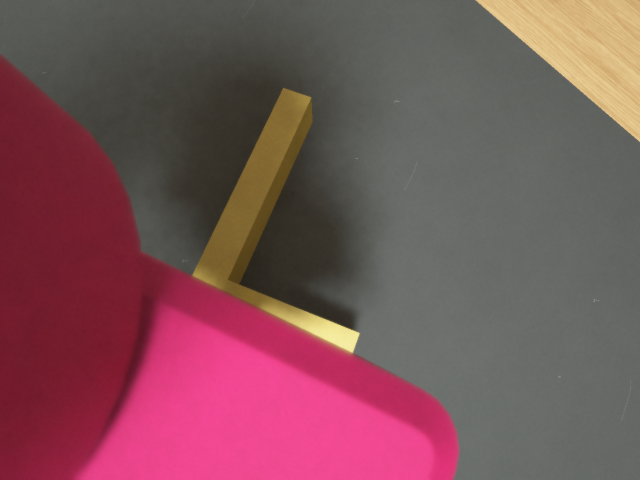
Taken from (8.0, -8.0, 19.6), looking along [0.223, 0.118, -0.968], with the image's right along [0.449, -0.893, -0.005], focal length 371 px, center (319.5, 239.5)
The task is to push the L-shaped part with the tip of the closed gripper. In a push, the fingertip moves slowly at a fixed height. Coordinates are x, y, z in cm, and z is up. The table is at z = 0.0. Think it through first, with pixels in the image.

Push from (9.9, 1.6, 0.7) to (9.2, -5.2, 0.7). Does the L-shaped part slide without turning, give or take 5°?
Center of mass: (265, 240)
Path: (178, 220) to (283, 289)
Looking along the push, its line passes 1.6 cm right of the center of mass.
Pushing on the right turns it counterclockwise.
Answer: No
